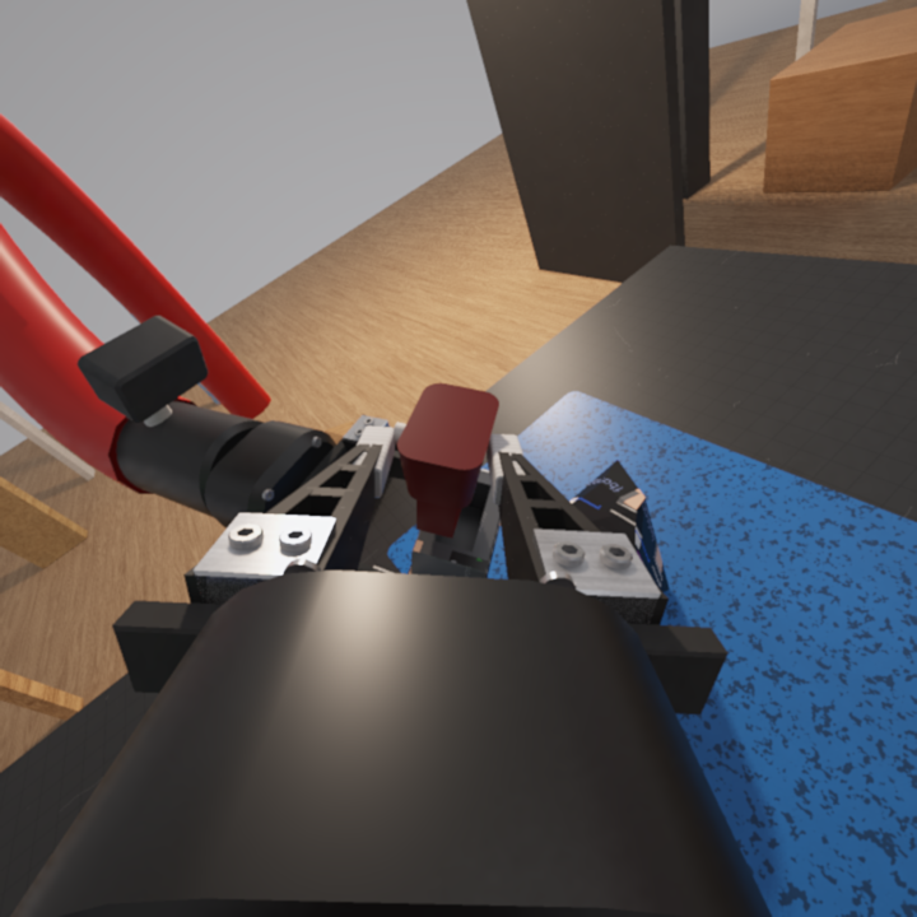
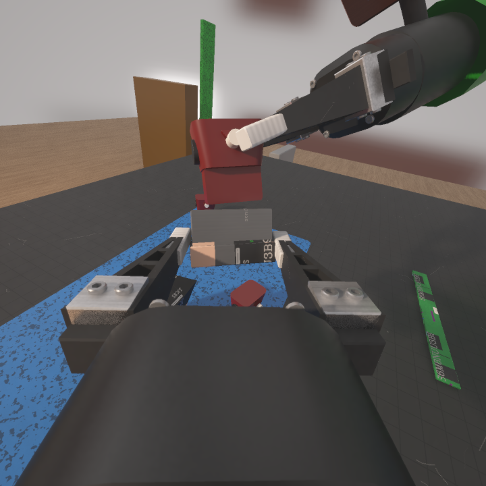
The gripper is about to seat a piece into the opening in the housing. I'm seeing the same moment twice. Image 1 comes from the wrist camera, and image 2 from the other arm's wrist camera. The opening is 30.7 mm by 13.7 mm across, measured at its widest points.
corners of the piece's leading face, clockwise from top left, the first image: [439, 472], [470, 479], [452, 538], [417, 530]
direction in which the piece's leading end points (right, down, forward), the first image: [-0.07, 0.70, 0.71]
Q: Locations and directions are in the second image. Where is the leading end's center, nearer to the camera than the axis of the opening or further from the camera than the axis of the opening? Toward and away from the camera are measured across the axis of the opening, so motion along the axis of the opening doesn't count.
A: nearer
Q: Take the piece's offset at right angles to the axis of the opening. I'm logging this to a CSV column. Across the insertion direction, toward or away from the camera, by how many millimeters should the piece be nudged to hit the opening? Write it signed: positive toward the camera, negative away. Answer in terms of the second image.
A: -7
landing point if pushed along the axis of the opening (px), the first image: [444, 509]
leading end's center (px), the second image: [233, 202]
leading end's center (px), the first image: [445, 503]
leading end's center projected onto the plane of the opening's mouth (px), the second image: [233, 209]
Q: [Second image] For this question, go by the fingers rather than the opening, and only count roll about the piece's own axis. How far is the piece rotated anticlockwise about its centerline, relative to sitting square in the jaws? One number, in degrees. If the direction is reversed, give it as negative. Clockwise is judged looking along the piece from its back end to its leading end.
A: -13
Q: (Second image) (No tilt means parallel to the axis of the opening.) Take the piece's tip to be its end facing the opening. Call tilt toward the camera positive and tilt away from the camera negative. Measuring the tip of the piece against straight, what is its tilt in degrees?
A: -4°
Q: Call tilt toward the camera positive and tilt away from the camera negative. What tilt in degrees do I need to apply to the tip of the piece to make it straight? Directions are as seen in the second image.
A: +4°
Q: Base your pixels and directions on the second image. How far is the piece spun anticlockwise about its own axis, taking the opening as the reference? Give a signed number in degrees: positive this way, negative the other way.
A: 1
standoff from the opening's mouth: 4 mm
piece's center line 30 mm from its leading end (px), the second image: [228, 144]
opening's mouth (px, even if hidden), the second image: [228, 209]
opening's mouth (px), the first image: [464, 511]
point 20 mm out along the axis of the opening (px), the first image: [471, 478]
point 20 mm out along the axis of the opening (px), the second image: [227, 174]
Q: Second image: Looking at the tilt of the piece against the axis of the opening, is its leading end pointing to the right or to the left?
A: right
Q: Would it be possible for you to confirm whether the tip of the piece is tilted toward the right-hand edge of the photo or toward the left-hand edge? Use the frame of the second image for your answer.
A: It is tilted toward the right-hand edge.
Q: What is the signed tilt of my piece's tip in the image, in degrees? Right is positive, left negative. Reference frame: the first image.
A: 2°
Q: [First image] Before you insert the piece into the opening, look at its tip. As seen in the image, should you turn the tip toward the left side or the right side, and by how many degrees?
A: The left side, 2 degrees
